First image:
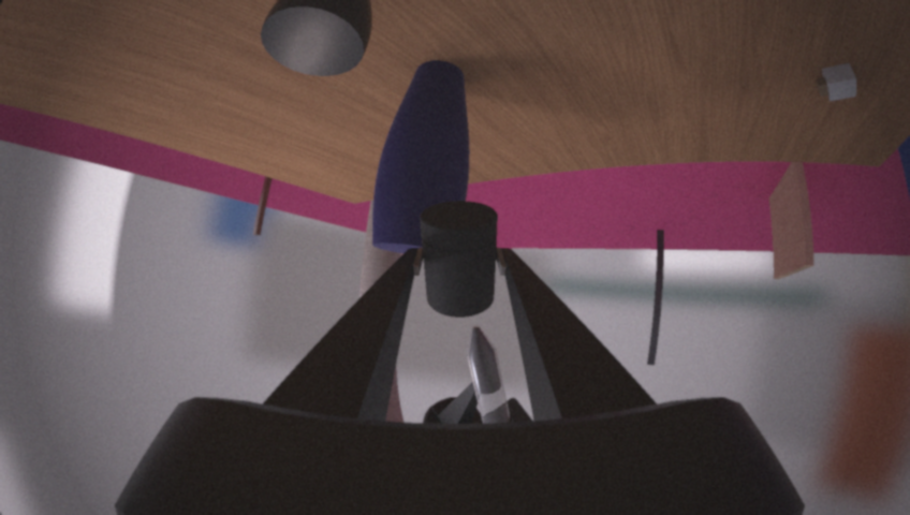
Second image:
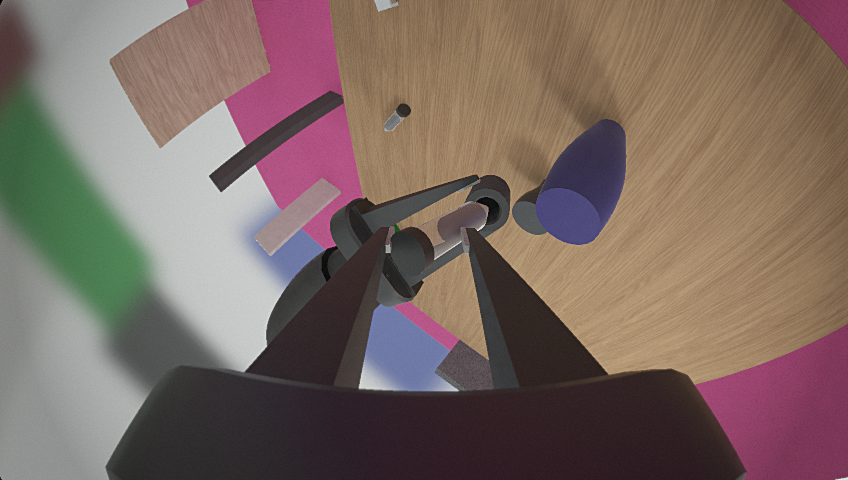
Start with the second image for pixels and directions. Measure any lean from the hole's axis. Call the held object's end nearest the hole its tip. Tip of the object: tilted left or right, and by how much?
Right by 22°
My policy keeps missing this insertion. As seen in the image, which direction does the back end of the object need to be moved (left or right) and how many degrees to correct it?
Right, 22 degrees
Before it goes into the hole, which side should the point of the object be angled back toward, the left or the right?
It should be angled back toward the left.
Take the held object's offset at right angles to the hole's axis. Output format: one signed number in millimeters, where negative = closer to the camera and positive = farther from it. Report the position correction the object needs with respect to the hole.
10.8
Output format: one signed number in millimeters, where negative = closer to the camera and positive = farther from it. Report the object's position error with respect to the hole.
-10.8
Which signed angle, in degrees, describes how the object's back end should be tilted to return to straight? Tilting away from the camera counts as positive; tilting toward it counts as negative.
-4°
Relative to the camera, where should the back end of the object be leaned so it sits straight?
Toward the camera
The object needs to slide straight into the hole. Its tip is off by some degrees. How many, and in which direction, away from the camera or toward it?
4 degrees, toward the camera.
